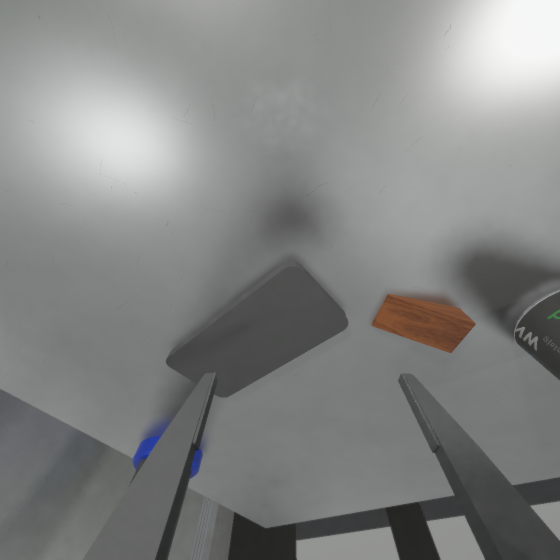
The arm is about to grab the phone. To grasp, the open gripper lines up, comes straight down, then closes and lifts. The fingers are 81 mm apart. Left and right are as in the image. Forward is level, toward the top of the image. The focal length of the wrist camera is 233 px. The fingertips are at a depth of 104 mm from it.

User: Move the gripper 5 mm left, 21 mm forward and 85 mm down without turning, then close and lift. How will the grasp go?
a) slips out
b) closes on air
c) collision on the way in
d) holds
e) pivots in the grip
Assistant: b

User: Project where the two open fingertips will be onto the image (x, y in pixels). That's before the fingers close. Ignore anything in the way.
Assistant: [235, 253] and [348, 253]

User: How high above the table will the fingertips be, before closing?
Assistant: 7 mm
